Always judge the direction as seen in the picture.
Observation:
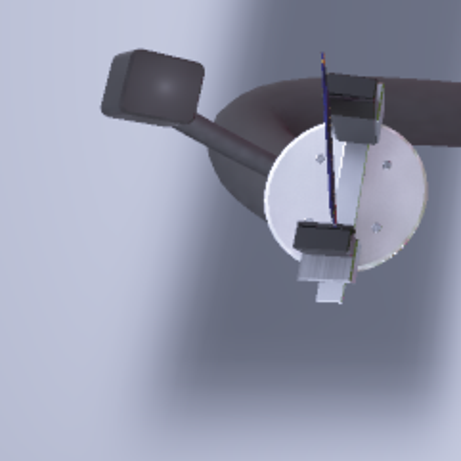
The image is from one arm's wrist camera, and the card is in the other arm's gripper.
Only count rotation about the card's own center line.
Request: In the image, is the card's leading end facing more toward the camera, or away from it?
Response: toward
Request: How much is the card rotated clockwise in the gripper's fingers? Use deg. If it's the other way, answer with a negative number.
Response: -13
